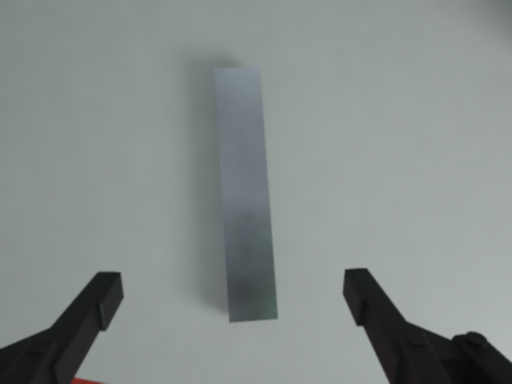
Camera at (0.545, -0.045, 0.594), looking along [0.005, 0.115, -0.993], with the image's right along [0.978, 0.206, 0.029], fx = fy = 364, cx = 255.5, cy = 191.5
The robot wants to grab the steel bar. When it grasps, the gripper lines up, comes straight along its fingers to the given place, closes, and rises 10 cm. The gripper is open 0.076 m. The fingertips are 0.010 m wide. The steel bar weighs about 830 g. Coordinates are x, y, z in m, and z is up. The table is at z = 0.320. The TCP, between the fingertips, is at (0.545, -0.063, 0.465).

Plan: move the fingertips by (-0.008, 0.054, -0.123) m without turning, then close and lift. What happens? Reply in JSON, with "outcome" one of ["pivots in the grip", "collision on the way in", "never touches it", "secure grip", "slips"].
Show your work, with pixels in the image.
Open fingertips: (189, 178) and (299, 177)
Their height above the table: 0.023 m
Way in: clear.
Between the pads: nothing. They close 0.003 m short of it.
Answer: {"outcome": "never touches it"}

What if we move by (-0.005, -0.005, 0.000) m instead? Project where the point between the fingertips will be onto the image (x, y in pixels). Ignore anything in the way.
(216, 293)

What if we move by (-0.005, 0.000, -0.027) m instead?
(223, 271)

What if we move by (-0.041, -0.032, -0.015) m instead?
(109, 341)

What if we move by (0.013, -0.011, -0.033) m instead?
(259, 303)
